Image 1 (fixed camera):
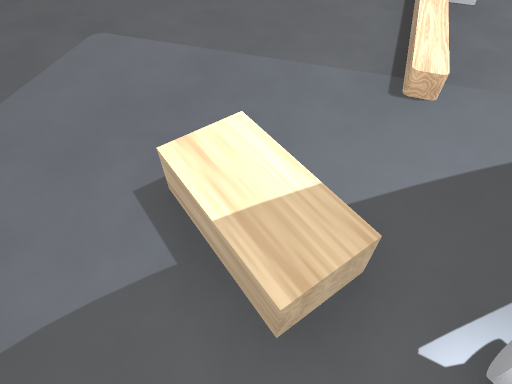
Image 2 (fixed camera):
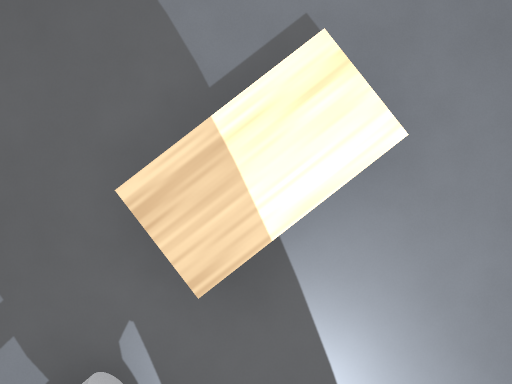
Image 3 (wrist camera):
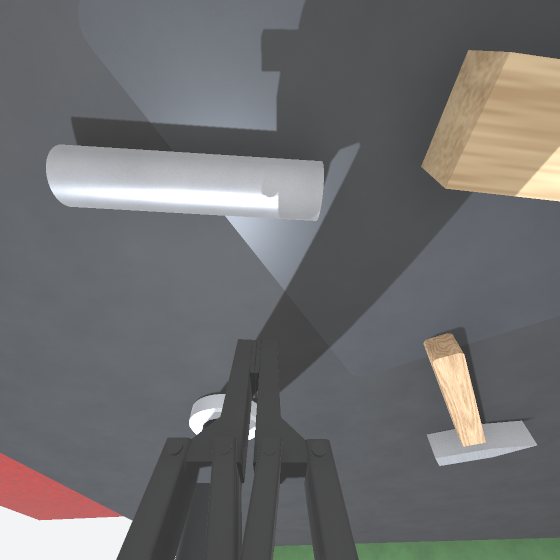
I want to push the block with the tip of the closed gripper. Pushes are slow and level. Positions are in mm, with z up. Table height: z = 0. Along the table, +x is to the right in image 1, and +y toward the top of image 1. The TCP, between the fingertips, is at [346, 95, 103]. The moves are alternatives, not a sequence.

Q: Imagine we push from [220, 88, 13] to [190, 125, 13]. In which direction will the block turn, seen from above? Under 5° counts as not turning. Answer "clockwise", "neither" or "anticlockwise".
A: clockwise

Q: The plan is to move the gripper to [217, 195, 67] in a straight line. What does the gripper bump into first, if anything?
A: Nothing

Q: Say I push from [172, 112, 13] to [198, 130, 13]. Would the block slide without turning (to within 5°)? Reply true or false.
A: false

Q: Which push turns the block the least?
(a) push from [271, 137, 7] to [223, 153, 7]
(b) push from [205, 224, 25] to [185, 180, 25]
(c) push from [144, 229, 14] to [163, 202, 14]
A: (c)

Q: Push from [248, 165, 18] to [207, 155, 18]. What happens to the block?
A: It slides, and turns clockwise by about 15° (seen from above).

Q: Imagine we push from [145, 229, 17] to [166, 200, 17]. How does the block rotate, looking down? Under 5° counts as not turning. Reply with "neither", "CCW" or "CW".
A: neither
